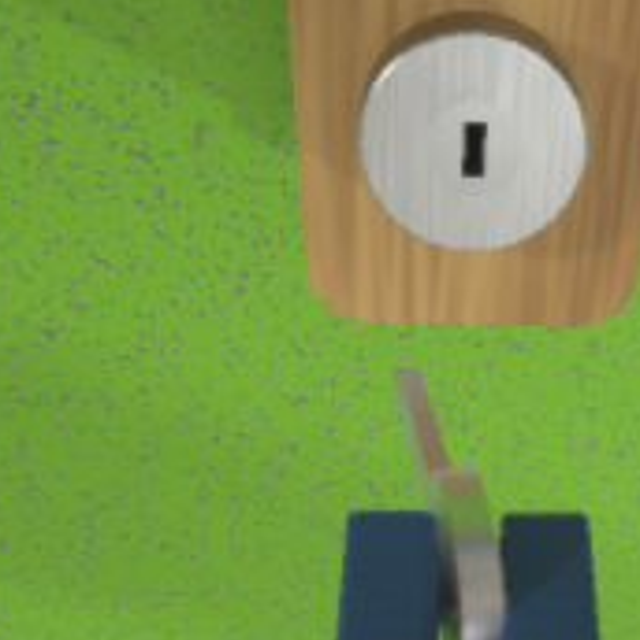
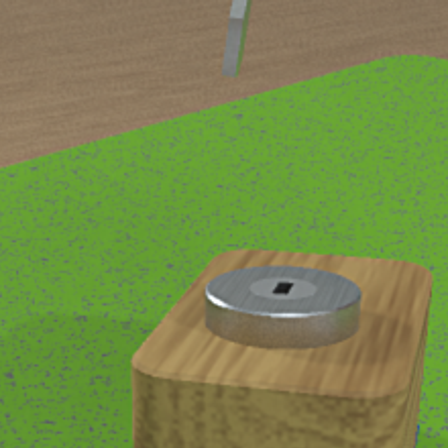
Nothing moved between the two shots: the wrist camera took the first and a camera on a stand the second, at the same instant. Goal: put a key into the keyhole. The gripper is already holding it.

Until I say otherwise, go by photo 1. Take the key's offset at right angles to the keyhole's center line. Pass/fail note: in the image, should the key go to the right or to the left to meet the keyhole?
To the right

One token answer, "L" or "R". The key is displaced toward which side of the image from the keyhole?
L
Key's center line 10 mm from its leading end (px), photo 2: (239, 12)
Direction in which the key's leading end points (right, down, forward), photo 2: [-0.15, 0.93, 0.33]

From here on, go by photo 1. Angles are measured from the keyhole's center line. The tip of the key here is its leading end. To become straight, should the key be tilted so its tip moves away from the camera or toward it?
It should be tilted so its tip moves toward the camera.

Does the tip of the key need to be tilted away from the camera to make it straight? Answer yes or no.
no
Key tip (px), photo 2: (229, 76)
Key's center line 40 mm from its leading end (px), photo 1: (466, 586)
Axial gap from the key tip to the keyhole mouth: 38.8 mm
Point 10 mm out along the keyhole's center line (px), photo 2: (285, 235)
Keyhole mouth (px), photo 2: (283, 288)
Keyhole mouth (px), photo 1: (474, 149)
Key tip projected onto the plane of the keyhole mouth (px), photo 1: (401, 209)
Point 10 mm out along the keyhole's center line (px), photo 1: (478, 187)
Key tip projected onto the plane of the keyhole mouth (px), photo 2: (224, 298)

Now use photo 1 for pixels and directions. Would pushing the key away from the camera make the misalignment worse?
Yes

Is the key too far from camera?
Yes

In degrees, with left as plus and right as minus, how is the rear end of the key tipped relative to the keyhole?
-7°
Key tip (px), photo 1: (405, 382)
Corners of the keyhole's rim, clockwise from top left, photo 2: (278, 281), (294, 283), (287, 295), (271, 293)
